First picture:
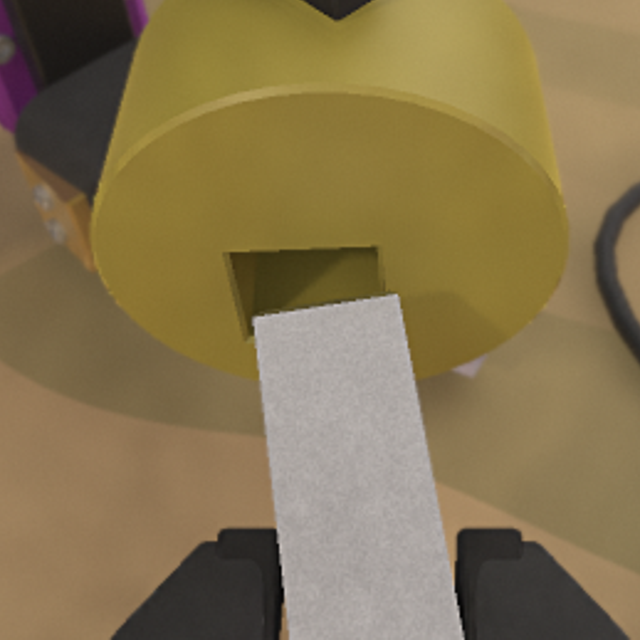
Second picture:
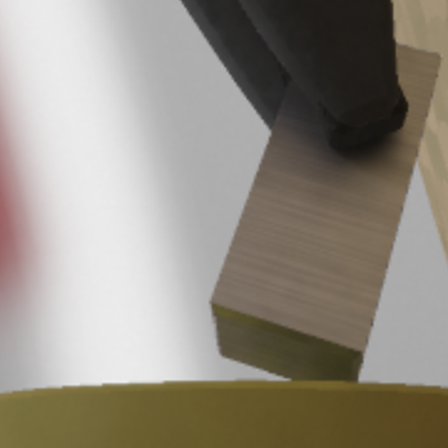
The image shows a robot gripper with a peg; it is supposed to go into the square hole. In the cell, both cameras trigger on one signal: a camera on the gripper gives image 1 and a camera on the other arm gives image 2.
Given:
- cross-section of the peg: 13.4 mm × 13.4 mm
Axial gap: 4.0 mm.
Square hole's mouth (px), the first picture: [309, 297]
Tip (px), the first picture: [325, 320]
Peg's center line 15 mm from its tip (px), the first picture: [350, 483]
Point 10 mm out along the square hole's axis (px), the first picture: [305, 385]
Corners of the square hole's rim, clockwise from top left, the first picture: [228, 255], [376, 249], [384, 335], [248, 340]
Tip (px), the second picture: [282, 357]
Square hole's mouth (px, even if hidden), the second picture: [305, 404]
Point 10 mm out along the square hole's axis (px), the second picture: [301, 284]
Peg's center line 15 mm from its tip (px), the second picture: [329, 208]
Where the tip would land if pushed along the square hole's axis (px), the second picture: [283, 406]
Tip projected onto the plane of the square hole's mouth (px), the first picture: [326, 286]

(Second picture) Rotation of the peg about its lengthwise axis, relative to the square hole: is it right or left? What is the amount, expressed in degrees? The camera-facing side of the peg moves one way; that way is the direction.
3.5° left

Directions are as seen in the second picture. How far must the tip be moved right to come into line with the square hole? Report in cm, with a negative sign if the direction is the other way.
0.2

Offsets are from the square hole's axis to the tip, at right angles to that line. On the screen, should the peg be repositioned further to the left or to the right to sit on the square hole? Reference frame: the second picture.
It should be repositioned further to the right.

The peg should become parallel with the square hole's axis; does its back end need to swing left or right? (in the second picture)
Left

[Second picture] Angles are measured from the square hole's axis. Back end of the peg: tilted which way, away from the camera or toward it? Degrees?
Away from the camera, 10.0°

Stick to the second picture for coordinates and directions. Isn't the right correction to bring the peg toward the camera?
Yes

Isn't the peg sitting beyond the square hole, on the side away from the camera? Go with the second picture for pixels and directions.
Yes
